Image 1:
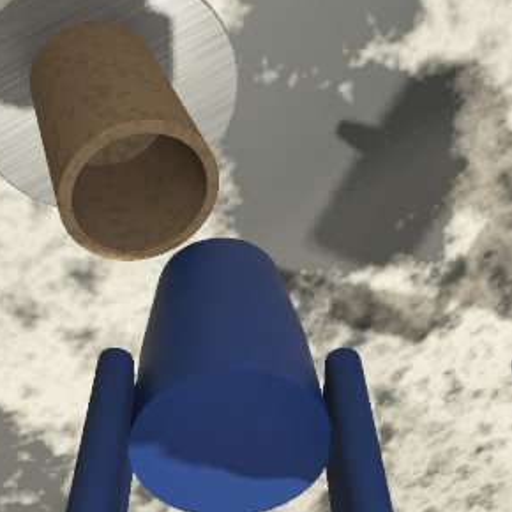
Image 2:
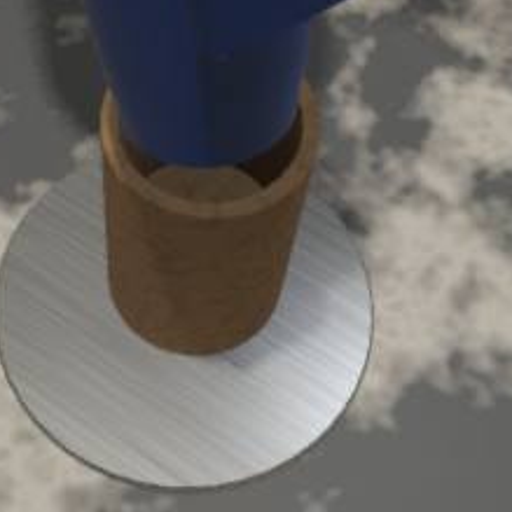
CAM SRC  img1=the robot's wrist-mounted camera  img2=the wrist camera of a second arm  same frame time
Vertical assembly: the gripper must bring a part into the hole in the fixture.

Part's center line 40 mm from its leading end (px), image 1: x=229, y=427
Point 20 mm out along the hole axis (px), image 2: x=215, y=59
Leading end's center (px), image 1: x=219, y=289
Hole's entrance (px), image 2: x=209, y=121
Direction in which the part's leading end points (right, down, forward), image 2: [0.15, 0.63, 0.76]
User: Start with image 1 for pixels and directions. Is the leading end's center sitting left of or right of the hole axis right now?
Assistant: Right
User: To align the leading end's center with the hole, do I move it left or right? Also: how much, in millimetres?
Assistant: Left, 7.7 mm
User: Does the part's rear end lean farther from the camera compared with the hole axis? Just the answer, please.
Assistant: No
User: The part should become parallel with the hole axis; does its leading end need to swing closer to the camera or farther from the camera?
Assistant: Closer
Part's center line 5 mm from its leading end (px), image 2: x=205, y=80
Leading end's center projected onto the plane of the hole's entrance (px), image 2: x=199, y=190
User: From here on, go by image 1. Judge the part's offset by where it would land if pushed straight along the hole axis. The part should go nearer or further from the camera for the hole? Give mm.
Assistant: Nearer, 12.2 mm.
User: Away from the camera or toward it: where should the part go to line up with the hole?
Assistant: Toward it
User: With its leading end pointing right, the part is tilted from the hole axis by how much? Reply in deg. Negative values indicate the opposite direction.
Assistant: 13
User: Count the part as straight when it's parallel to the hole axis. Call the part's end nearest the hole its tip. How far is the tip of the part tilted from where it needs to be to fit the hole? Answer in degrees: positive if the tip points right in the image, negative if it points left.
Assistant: +13°
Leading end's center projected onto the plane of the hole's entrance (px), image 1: x=185, y=218
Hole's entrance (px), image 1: x=141, y=194
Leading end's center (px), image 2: x=207, y=103
